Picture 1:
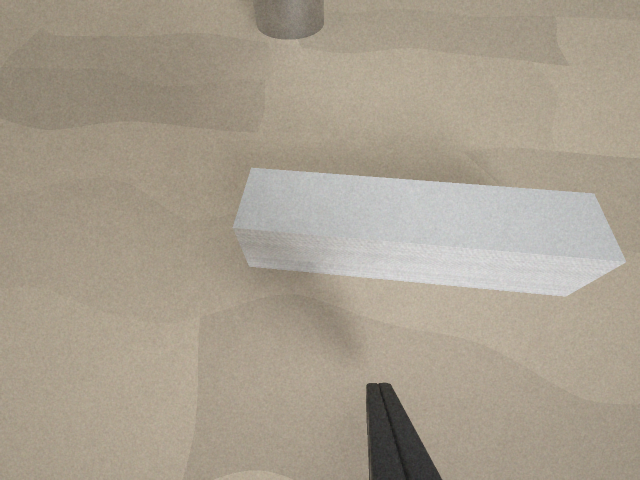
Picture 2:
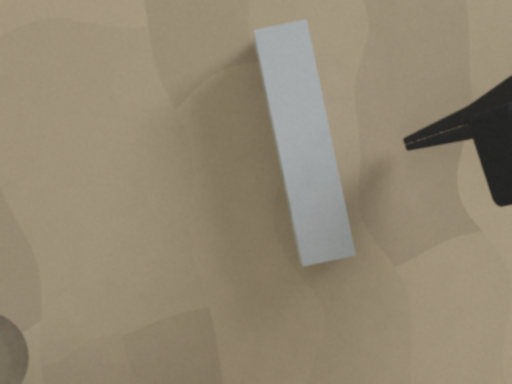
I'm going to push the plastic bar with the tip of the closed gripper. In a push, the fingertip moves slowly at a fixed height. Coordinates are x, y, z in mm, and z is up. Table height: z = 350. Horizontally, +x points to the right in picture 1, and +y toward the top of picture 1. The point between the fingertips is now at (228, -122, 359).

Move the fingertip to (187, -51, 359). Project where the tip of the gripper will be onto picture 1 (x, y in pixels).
(266, 207)

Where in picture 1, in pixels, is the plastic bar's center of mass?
(409, 232)

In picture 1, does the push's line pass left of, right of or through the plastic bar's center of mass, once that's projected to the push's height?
Left of it

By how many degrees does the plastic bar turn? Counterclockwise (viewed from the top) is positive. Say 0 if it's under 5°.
-18
